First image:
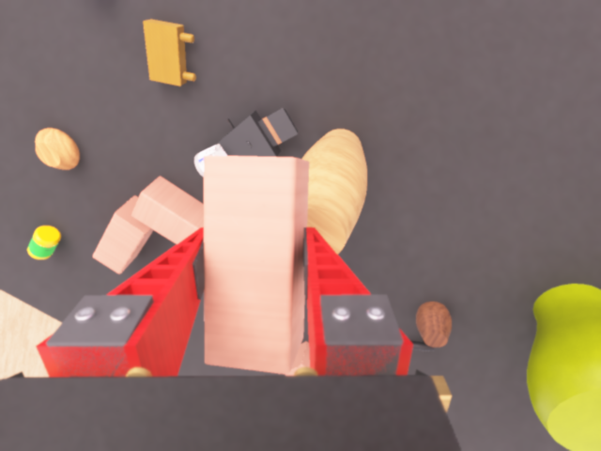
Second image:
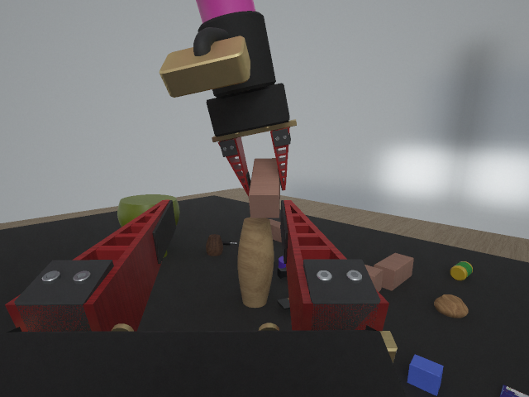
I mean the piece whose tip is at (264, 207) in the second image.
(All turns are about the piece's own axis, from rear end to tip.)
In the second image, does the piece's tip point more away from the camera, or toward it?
Toward
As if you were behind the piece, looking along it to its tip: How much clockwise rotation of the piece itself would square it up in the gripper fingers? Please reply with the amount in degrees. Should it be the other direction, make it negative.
10.5
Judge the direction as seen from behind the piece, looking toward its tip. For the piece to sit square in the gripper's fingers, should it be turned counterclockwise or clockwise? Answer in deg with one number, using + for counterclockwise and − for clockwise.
-10.5
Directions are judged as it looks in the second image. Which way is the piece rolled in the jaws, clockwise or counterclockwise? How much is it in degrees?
Clockwise, 10.5°
